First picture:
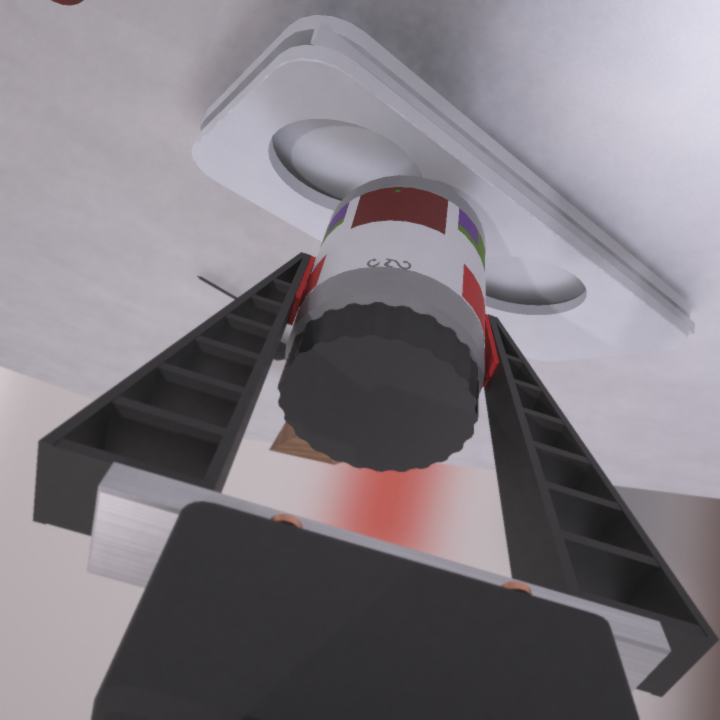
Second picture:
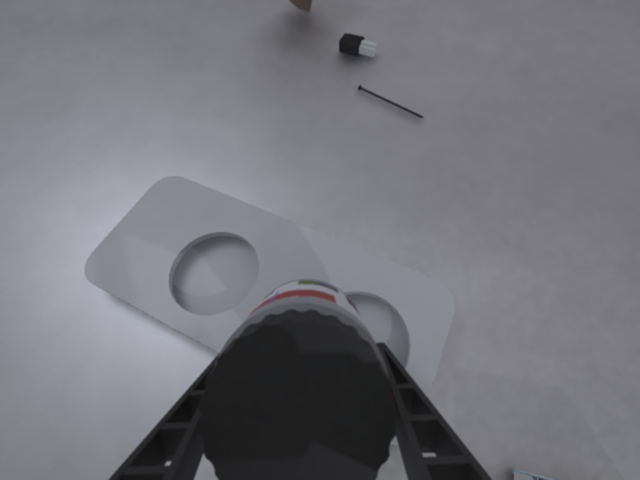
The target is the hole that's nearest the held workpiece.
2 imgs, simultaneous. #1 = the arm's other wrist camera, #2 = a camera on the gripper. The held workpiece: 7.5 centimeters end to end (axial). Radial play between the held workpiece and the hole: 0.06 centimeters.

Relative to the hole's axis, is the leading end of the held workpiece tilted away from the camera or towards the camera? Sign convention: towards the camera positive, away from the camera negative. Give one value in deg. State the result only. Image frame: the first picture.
-29
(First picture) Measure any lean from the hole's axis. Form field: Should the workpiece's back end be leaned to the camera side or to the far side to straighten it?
The back end should be leaned 29° to the far side.
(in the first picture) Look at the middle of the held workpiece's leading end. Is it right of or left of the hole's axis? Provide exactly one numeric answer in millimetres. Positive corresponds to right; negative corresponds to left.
25.9
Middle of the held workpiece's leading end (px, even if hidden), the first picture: (405, 245)
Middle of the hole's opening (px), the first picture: (345, 173)
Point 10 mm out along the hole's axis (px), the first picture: (338, 198)
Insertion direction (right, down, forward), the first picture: [0.24, -0.93, 0.28]
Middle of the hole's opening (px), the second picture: (358, 339)
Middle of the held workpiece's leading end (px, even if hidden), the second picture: (307, 333)
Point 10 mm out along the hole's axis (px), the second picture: (359, 335)
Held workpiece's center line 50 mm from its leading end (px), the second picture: (302, 377)
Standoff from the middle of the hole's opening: 19.6 mm
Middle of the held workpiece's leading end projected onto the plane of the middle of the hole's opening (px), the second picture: (309, 341)
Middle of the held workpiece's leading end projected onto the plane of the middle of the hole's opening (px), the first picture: (417, 196)
